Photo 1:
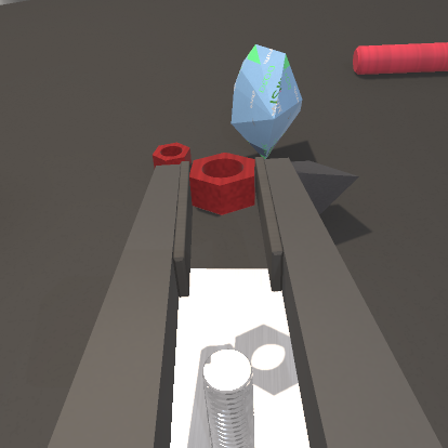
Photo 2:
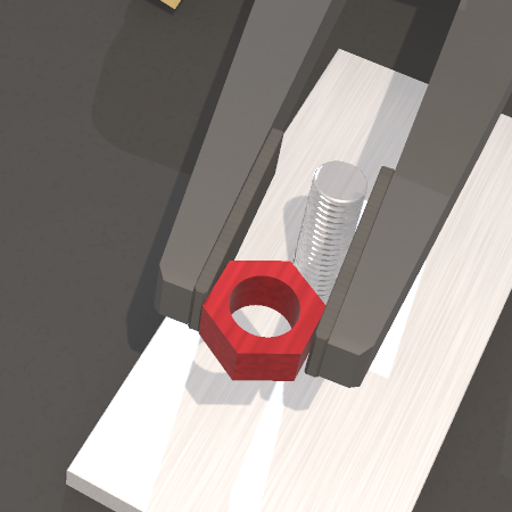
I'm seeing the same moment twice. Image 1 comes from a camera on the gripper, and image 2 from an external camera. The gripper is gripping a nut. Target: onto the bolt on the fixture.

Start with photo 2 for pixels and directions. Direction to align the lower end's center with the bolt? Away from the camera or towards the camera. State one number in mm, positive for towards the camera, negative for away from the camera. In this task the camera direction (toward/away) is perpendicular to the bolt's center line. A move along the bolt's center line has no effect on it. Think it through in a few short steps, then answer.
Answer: Photo 2: lower end at [258, 334], bolt at [340, 180]
Photo 1: lower end at [224, 196], bolt at [227, 369]
Let g be the gap along the axis, d the offset away from photo 2's camera, and s the offset to the right in photo 2
s ≈ -6.9 mm
In photo 2 it looks -26.2 mm out along the axis: 0.66 g + 0.75 d + 0.02 s = -26.2
In photo 1 it looks 41.8 mm out along the axis: 0.59 g - 0.81 d - 0.08 s = 41.8
Solving: g = 10.1 mm, d = -43.6 mm
Final answer: -43.6
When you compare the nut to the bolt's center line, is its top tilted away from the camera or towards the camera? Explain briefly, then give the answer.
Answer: Lower end at [258, 334]
10 mm back along its center line: [265, 300]
If it were straight, that would be at [267, 297]
The difference has a component of 3.4 px towards the camera
At about 5.47 px/mm, that's 3.4 / 5.47 = 0.6 mm
Its top leans asin(0.6 / 10) = 3° that way, so its lower end points away from the camera
Final answer: Towards
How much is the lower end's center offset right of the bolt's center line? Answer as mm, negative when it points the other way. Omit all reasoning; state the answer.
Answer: -6.9
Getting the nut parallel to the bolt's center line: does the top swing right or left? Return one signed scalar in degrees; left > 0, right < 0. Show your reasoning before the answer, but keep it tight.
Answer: Lower end at [258, 334]
10 mm back along its center line: [265, 300]
If it were straight, that would be at [267, 297]
The difference has a component of 0.5 px left
At about 6.85 px/mm, that's 0.5 / 6.85 = 0.1 mm
Its top leans asin(0.1 / 10) = 1° that way, so its lower end points right
Final answer: -1
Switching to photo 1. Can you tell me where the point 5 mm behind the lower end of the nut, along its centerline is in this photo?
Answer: [223, 180]
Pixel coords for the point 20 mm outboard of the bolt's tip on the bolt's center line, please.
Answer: [221, 295]
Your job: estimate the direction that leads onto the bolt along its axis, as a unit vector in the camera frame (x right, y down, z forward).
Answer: [0.05, 0.84, 0.54]
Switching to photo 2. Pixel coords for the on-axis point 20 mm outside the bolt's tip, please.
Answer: [361, 104]
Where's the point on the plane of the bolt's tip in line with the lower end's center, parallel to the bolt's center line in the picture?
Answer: [250, 370]
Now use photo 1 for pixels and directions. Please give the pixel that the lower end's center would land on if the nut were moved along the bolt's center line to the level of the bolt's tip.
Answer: [226, 227]
